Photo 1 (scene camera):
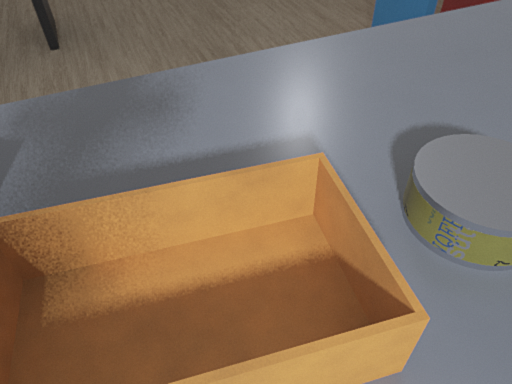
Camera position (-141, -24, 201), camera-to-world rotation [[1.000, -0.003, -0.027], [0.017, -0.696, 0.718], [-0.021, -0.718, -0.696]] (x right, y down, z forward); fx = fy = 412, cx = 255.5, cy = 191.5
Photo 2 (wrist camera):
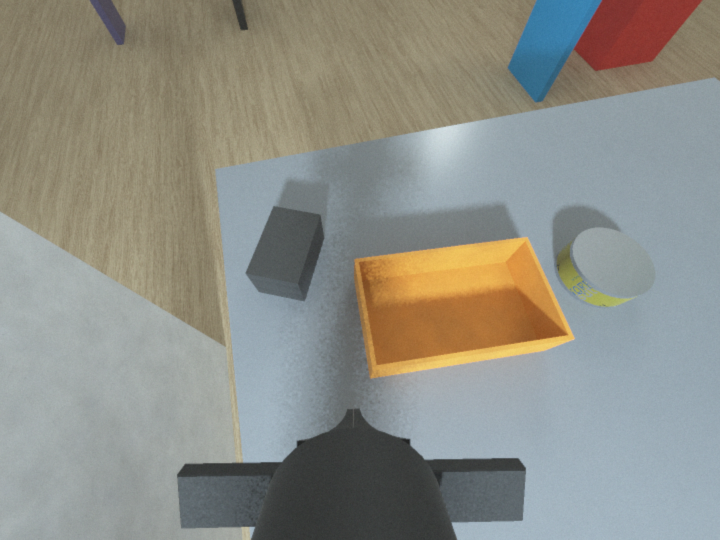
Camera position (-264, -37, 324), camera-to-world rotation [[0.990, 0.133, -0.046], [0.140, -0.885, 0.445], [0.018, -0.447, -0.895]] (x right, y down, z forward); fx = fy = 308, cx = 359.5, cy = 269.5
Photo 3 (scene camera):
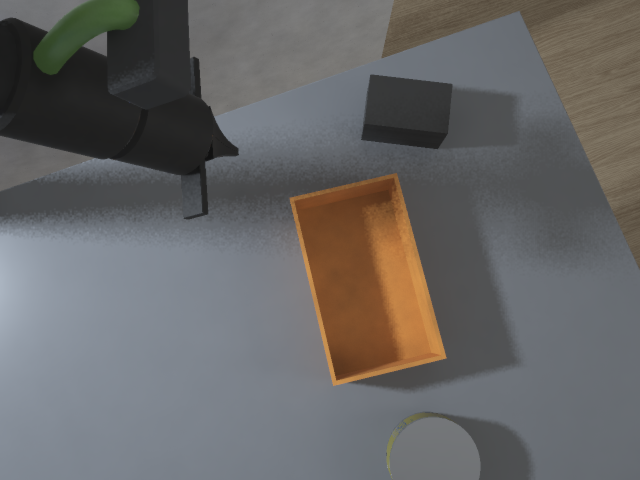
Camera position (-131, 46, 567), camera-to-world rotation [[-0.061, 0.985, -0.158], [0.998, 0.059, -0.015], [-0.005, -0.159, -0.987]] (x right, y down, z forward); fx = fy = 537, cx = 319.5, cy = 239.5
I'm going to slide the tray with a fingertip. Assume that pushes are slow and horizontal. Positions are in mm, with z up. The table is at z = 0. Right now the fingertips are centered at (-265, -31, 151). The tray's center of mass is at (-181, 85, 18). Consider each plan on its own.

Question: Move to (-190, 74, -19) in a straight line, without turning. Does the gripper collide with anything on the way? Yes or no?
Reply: Yes

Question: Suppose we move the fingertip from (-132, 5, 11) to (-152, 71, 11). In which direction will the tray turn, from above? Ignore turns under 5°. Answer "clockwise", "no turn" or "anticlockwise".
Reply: anticlockwise

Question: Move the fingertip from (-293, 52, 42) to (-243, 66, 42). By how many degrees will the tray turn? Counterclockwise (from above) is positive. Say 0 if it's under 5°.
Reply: 0

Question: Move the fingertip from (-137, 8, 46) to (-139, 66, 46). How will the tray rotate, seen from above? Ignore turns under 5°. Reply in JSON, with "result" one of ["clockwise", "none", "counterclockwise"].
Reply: {"result": "counterclockwise"}

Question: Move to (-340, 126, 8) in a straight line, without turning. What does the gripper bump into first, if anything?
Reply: The block

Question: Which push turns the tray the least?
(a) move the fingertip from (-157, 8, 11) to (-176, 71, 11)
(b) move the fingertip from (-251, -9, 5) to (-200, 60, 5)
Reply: (a)

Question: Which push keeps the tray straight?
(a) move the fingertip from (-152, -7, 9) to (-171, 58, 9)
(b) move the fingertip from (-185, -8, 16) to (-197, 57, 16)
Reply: (a)
